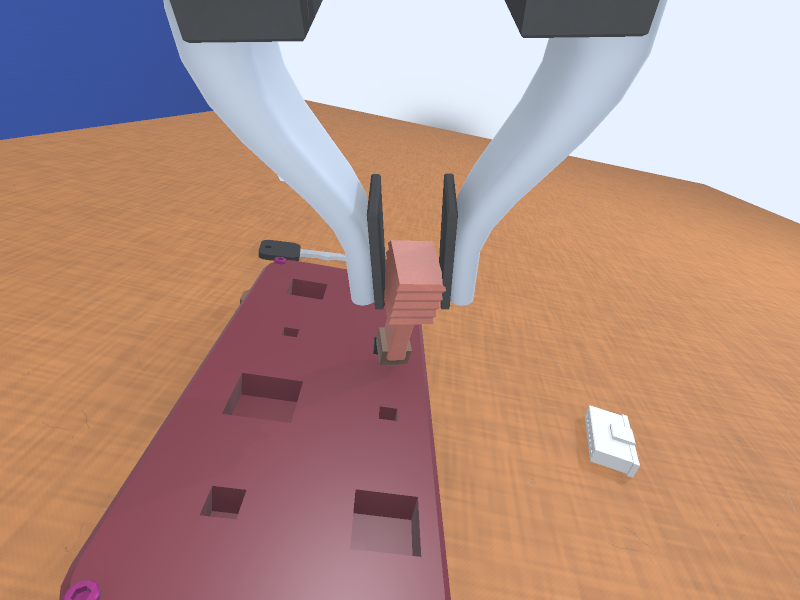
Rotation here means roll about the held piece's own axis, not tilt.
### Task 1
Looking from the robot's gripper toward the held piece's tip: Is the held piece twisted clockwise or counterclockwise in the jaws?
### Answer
Counterclockwise
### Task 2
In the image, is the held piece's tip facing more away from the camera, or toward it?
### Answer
Away
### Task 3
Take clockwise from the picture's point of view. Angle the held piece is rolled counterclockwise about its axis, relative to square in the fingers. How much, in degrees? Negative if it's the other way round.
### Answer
9.8
